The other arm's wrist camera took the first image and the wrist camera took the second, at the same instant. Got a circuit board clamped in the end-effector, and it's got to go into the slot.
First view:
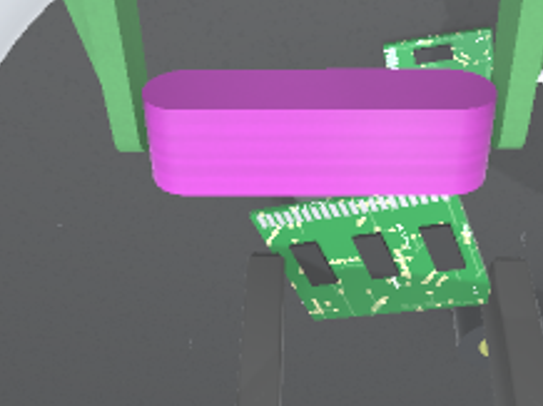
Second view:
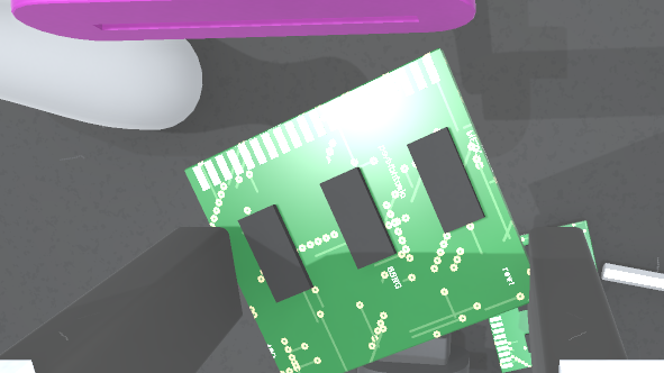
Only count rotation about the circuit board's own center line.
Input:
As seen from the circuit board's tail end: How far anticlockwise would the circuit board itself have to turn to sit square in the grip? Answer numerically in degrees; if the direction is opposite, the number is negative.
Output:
-9.1
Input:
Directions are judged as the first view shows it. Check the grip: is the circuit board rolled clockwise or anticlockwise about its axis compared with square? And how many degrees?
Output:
9.1° clockwise
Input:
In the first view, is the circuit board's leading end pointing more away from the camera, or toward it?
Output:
toward
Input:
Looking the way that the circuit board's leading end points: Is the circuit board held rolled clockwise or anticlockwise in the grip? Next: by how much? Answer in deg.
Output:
9.1° anticlockwise
